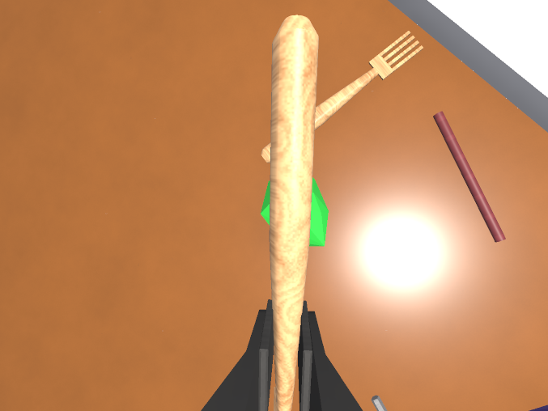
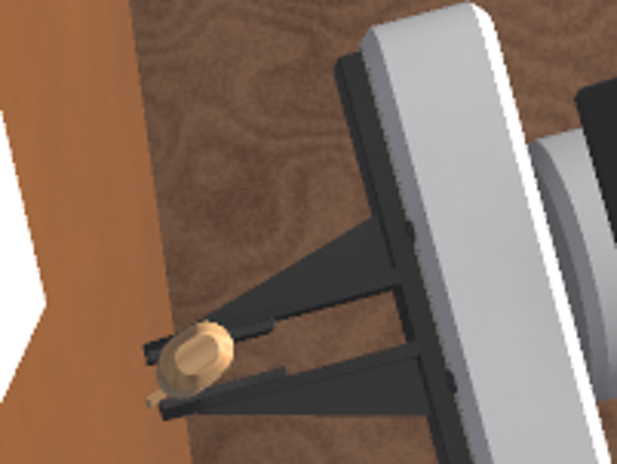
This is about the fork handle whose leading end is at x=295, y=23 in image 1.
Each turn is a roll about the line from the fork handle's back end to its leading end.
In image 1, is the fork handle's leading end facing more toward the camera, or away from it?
away
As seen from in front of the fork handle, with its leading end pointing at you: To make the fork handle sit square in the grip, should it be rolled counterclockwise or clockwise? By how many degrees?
18 degrees clockwise
